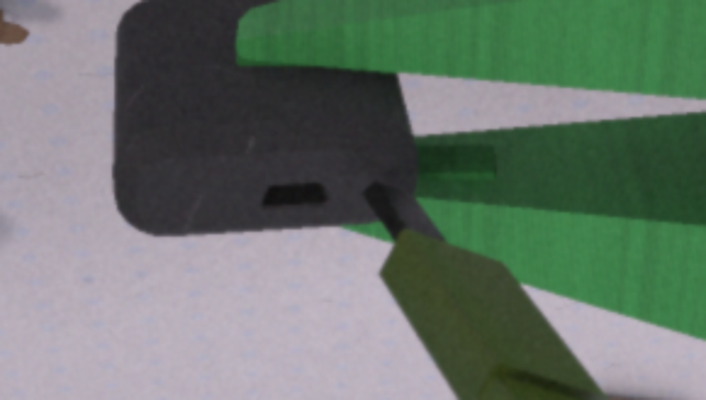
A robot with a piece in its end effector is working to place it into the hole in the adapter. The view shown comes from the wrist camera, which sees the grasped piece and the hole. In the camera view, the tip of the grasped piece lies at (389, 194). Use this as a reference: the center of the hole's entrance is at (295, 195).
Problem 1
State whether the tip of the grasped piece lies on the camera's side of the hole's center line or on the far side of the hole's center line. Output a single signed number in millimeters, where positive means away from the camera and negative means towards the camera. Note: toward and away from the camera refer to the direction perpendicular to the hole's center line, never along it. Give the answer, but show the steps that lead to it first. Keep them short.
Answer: Tip at (389, 194), hole at (295, 195)
Gap along the axis ≈ 2.9 mm
Pushed straight in, it lands at (386, 178)
Its miss has a component of 0.7 px towards the camera
Scale that way ≈ 8.29 px/mm
Offset = 0.7 / 8.29 = 0.1 mm
Final answer: -0.1
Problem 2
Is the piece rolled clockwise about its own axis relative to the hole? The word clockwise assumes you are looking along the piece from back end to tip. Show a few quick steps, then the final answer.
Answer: Across its tip, its midline runs from (385, 202) to (393, 186)
Matched to the hole, that would run from (389, 202) to (389, 186)
So it's rolled about 29° clockwise
Final answer: Yes
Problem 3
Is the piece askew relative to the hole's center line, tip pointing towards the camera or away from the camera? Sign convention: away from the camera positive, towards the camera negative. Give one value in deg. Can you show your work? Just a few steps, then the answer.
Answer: Tip at (389, 194)
30 mm back along its center line: (499, 350)
If it were straight, that would be at (433, 390)
The difference has a component of 22.3 px towards the camera
At about 9.19 px/mm, that's 22.3 / 9.19 = 2.4 mm
Its back end leans asin(2.4 / 30) = 5° that way, so its tip points away from the camera
Final answer: 5
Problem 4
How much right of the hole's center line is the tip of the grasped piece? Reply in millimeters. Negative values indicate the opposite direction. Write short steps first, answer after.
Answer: Tip at (389, 194), hole at (295, 195)
Gap along the axis ≈ 2.9 mm
Pushed straight in, it lands at (386, 178)
Its miss has a component of 92.2 px right
Scale that way ≈ 9.95 px/mm
Offset = 92.2 / 9.95 = 9.3 mm
Final answer: 9.3
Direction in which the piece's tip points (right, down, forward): [-0.30, -0.38, 0.88]
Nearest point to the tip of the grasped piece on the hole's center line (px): (297, 212)
